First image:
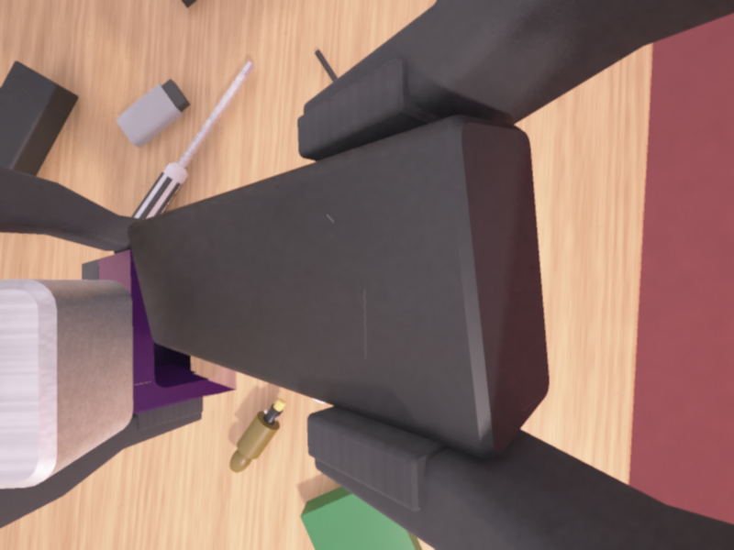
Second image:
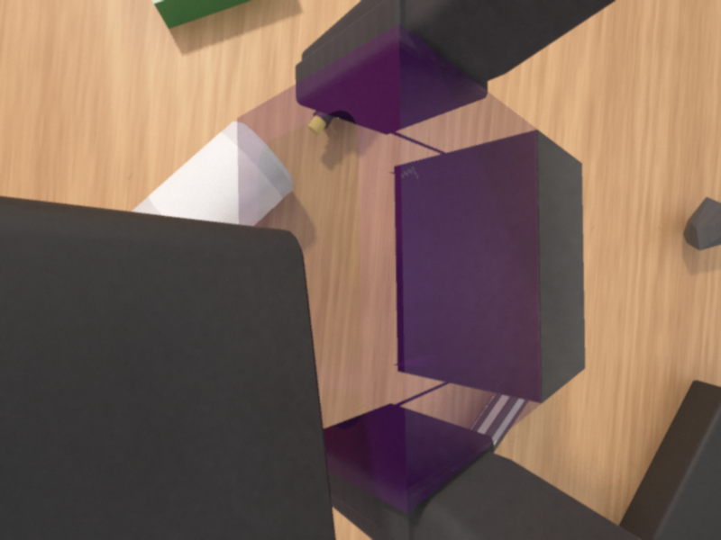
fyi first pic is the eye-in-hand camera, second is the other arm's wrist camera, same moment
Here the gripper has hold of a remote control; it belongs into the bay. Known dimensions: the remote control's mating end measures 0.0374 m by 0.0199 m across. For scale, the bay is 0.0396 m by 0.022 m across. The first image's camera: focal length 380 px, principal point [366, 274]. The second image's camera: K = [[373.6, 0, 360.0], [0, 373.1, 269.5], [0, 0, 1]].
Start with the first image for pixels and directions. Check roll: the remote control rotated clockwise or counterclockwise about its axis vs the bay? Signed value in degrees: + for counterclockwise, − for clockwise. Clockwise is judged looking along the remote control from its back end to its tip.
11.3
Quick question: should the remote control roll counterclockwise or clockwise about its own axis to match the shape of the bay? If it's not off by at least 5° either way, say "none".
clockwise
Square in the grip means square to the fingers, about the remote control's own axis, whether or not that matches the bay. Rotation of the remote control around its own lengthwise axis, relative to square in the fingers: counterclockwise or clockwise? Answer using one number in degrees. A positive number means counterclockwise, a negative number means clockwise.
11.3
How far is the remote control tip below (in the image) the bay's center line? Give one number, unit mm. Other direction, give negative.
-15.1
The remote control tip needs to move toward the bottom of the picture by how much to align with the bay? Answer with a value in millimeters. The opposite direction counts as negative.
15.1
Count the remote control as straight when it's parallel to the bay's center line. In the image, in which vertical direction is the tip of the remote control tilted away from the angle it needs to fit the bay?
Up
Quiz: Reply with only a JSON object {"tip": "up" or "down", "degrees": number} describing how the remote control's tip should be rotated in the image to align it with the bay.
{"tip": "down", "degrees": 2.0}
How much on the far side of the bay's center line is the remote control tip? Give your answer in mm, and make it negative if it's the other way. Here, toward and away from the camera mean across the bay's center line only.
-9.6
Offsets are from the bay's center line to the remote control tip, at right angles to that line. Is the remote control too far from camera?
No
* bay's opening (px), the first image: [188, 325]
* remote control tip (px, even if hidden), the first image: [174, 279]
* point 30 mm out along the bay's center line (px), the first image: [228, 331]
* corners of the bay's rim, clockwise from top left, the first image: [151, 269], [217, 269], [220, 376], [154, 390]
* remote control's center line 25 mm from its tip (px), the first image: [208, 279]
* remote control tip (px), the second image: [267, 428]
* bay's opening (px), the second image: [302, 270]
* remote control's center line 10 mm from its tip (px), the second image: [161, 463]
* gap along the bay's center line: 11.0 mm
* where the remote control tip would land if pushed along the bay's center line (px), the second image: [345, 399]
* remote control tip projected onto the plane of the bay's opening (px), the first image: [161, 280]
